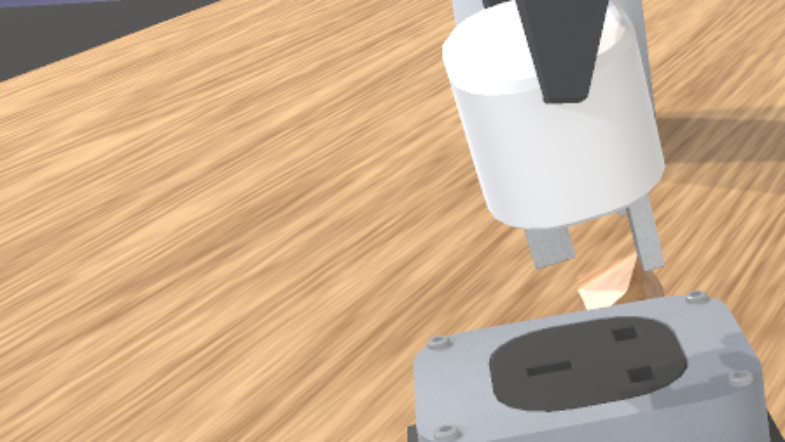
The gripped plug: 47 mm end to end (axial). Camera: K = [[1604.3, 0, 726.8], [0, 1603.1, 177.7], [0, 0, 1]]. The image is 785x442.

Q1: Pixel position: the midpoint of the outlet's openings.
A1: [586, 360]

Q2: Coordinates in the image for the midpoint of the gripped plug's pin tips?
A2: [591, 248]

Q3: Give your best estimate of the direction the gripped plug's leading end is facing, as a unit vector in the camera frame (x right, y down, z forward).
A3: [0.17, 0.84, 0.51]

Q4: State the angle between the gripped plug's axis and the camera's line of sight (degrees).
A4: 58.0°

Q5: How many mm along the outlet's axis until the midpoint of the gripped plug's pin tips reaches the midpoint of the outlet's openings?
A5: 24.1 mm

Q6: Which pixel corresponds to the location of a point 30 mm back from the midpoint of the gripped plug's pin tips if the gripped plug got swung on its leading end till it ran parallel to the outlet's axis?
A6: [570, 100]

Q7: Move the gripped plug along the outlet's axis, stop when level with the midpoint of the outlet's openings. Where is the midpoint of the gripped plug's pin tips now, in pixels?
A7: [607, 361]

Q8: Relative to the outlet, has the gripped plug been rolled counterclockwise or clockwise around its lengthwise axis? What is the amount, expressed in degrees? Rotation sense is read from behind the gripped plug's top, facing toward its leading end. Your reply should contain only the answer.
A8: counterclockwise, 2.8°

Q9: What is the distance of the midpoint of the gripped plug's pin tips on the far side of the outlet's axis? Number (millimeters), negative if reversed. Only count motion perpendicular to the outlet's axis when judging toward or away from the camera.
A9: -2.0

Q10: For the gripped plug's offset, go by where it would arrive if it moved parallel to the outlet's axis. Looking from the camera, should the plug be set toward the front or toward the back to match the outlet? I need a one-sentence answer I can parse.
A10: It should be set toward the back.

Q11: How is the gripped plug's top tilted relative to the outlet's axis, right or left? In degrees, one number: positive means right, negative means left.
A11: -5.7

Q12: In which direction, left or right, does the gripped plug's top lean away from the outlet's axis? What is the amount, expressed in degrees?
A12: left, 5.7°

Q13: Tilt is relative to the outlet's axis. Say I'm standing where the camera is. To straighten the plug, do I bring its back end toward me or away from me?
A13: Away

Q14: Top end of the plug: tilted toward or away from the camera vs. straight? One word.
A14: toward
